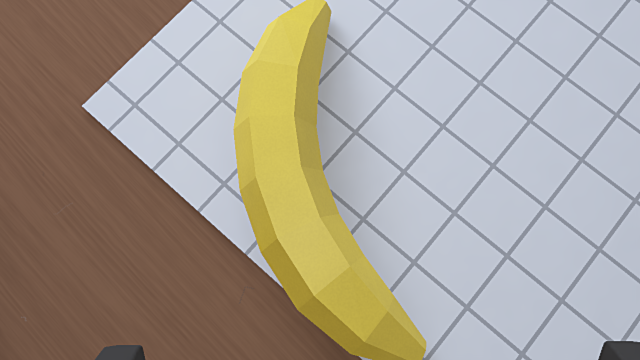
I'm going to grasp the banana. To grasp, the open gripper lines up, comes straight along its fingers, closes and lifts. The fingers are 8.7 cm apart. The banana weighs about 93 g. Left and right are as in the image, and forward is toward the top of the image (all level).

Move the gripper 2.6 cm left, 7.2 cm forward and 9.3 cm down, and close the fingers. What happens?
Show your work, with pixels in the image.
Open fingertips: [173, 143] and [388, 141]
Their height above the table: 1.5 cm
Way in: clear.
The fingers overlap it by 2.2 cm from their tips.
Width at the pads: 3.4 cm
Once gripped, the pads press on it about 10° from head-on.
Weight: about 93 g
Center of mass: [302, 176]
The pads can hold that.
Answer: It's held firmly, and lifts cleanly.
